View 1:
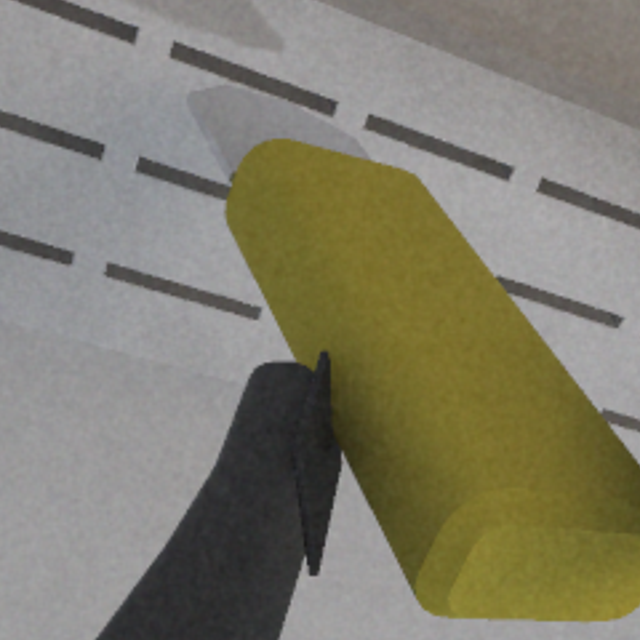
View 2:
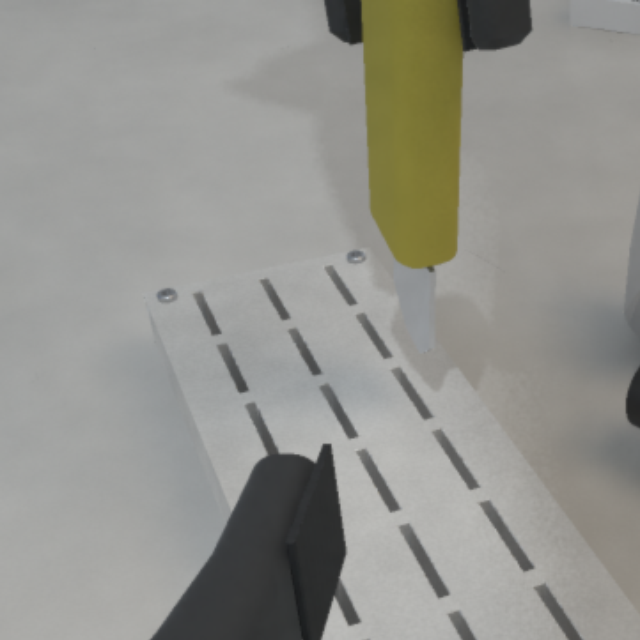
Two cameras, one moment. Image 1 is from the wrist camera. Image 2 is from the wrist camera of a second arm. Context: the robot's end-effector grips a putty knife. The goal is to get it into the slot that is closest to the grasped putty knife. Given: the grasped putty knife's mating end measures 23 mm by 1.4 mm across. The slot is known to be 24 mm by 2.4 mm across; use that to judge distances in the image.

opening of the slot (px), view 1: [255, 80]
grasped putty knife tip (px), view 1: [258, 96]
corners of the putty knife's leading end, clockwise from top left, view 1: [225, 84], [291, 103], [290, 107], [223, 89]
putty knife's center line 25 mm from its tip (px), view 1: [311, 179]
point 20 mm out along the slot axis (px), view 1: [257, 128]
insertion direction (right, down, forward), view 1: [-0.20, -0.55, 0.81]
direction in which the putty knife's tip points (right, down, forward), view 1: [-0.41, -0.60, 0.69]
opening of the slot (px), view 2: [411, 392]
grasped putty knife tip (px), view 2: [414, 340]
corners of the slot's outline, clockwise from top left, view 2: [390, 368], [399, 366], [433, 417], [424, 419]
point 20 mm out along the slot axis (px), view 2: [403, 317]
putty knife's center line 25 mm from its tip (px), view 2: [413, 255]
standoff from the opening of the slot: 13 mm
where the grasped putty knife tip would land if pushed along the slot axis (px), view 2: [419, 388]
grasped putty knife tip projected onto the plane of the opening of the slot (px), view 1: [256, 65]
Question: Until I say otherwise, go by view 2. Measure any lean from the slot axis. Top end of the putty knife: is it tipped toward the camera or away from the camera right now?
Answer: toward
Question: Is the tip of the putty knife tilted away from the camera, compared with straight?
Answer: Yes
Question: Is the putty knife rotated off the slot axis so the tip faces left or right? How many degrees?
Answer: left, 3.8°
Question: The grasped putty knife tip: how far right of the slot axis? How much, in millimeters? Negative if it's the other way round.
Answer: 2
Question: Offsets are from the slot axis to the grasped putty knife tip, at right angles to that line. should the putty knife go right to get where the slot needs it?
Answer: no
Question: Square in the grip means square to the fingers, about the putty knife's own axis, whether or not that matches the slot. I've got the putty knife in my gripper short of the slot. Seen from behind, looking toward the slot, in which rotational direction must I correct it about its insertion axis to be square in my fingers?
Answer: Counter-clockwise
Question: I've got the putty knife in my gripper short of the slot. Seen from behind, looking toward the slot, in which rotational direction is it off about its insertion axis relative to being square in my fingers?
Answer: Clockwise
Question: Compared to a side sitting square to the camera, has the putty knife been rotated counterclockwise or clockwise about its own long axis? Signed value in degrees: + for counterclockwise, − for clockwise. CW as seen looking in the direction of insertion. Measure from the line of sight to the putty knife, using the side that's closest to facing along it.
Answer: 19.7
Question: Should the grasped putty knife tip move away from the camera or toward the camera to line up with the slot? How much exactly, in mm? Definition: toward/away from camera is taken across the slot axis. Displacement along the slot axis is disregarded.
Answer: toward, 1 mm
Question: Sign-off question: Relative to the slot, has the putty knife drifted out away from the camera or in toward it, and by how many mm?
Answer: Out away from the camera, 1 mm
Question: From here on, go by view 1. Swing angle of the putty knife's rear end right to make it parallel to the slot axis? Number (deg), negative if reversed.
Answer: -13.2
